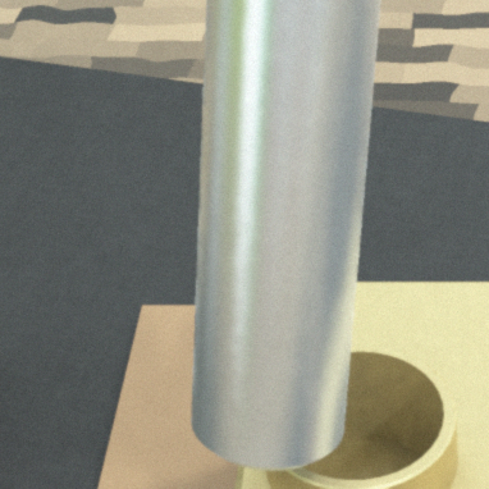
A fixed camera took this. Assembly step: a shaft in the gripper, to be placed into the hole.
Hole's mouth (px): (356, 413)
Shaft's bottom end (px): (266, 432)
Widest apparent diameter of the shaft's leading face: 130 px
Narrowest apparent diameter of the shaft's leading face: 73 px
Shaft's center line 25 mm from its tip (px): (273, 313)
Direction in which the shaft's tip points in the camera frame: [-0.03, 0.91, 0.41]
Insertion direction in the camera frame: [0.14, 0.78, 0.61]
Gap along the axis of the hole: 7 mm
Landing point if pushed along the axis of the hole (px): (270, 457)
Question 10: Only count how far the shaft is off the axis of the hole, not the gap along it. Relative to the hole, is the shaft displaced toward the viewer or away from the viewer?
Toward the viewer
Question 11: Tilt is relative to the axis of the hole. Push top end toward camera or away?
toward
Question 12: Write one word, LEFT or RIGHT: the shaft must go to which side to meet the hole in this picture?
RIGHT
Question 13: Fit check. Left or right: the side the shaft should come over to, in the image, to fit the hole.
Right
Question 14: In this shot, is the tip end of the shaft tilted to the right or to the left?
It's tilted to the left.
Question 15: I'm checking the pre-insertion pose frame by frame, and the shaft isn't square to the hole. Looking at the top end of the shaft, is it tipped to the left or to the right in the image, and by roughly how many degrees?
To the right, about 10°
